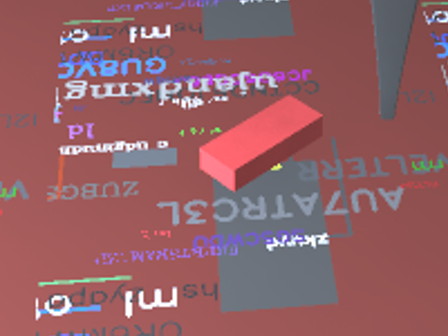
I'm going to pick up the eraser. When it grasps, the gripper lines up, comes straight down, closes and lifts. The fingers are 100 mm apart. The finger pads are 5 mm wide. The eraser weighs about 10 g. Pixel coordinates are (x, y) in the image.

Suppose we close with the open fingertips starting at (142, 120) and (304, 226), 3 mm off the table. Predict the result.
It's held firmly, and lifts cleanly.
